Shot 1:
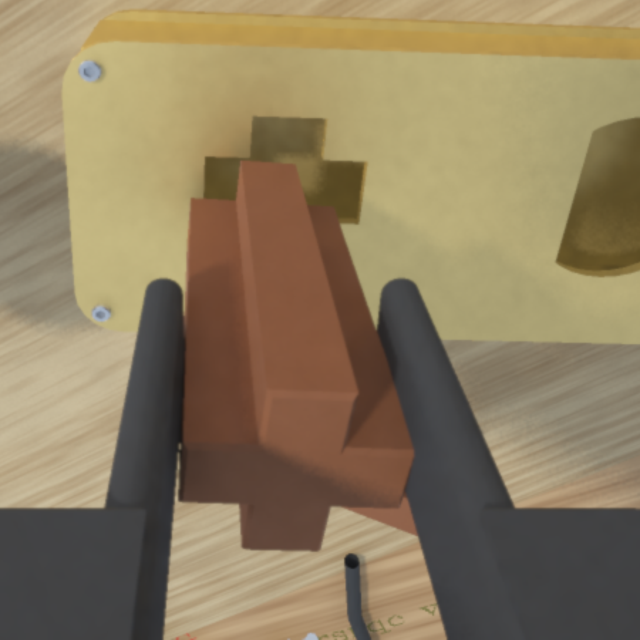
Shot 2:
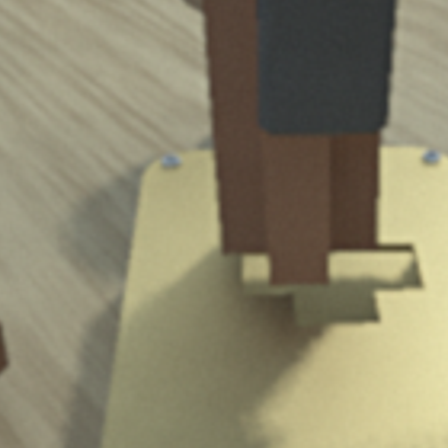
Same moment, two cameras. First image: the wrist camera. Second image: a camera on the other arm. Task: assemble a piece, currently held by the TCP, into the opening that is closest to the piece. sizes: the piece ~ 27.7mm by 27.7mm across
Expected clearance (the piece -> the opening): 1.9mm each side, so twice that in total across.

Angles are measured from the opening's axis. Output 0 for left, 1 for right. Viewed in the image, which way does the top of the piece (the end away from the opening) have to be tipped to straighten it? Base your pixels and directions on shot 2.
1
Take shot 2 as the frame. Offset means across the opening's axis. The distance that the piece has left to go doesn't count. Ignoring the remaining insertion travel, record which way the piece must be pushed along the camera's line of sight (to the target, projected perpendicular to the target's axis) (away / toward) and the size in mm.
Toward, 4.2 mm
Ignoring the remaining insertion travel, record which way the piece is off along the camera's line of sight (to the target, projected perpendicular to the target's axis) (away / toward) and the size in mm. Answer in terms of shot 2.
Away, 4.2 mm
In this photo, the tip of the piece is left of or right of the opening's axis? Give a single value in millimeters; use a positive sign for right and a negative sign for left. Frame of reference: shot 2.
-5.8
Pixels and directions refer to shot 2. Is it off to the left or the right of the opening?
left
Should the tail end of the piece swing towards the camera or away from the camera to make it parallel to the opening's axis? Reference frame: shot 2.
Away
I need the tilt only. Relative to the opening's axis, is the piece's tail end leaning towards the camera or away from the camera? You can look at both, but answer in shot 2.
Towards
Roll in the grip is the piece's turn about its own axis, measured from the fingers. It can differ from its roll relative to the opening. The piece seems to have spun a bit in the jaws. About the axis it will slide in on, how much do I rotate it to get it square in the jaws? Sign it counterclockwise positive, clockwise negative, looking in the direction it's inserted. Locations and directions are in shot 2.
5°
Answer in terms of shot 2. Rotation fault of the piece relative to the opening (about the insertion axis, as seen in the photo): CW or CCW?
CW
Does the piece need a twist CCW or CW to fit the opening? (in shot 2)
It needs a 3° twist CCW.
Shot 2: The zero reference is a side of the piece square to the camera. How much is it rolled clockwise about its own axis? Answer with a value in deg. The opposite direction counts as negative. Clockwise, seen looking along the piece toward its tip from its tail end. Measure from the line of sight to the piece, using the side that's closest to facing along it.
+1
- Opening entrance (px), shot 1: [283, 191]
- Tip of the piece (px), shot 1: [259, 223]
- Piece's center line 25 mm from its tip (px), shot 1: [271, 309]
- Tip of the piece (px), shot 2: [299, 238]
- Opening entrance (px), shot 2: [331, 267]
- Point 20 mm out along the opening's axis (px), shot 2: [334, 172]
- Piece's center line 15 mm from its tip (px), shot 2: [298, 168]
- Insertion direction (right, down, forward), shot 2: [-0.02, 0.85, 0.53]
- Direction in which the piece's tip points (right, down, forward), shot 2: [0.00, 0.83, 0.55]
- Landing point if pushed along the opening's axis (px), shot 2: [299, 253]
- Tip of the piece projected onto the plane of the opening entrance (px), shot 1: [258, 214]
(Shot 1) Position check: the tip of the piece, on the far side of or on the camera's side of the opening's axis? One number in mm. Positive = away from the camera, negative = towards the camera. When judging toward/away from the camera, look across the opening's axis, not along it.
+4.5
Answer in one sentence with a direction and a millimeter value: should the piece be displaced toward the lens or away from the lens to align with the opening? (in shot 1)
It should be displaced 4.5 mm toward the lens.
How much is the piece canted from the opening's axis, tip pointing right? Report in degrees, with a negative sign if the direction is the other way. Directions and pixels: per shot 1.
-1
